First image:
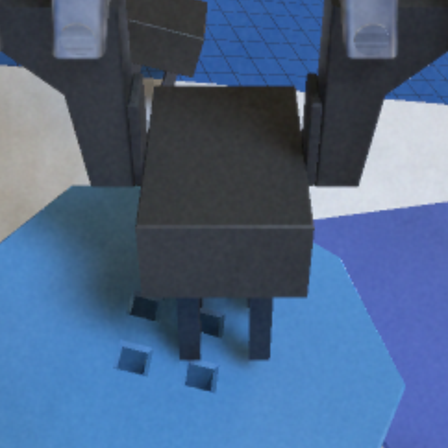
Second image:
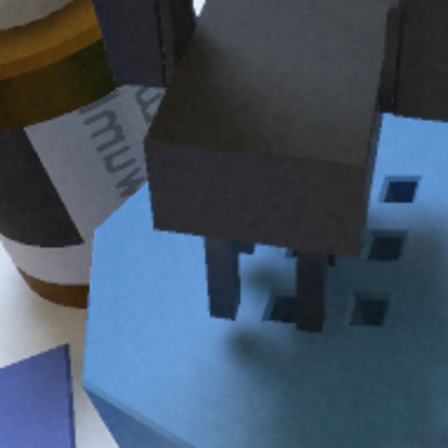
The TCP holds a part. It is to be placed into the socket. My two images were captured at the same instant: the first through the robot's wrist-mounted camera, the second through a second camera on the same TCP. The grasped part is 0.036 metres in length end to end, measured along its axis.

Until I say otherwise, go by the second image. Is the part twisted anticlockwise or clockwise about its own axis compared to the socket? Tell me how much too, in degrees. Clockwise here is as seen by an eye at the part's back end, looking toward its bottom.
Anticlockwise, 5°

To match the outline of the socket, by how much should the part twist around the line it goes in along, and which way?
Clockwise, 5°.

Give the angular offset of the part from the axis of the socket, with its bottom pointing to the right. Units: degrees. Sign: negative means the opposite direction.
-14

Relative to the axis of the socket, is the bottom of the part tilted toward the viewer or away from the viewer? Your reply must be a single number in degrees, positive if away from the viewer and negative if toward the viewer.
+7

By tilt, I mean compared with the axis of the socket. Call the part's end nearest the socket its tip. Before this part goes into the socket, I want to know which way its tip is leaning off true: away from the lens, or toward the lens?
Away from the lens

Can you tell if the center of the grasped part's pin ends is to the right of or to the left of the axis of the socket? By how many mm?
Left, 8.9 mm

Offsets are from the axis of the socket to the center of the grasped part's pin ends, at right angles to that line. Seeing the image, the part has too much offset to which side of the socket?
The left

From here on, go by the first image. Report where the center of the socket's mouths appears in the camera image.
[177, 313]

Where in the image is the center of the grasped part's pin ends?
[224, 301]

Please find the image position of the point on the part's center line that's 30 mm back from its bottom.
[224, 177]

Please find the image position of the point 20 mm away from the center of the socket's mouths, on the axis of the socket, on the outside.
[204, 240]

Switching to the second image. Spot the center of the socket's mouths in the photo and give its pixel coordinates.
[345, 244]

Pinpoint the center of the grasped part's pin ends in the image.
[283, 249]

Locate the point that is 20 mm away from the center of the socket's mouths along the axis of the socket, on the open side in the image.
[312, 141]

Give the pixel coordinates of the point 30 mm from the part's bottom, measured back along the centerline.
[283, 92]

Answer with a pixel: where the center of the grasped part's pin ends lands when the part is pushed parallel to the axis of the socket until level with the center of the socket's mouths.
[288, 261]

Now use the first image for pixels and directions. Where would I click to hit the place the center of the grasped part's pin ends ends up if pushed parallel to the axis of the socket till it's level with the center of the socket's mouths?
[221, 309]

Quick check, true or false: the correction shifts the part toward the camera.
True

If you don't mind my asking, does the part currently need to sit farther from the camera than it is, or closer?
closer
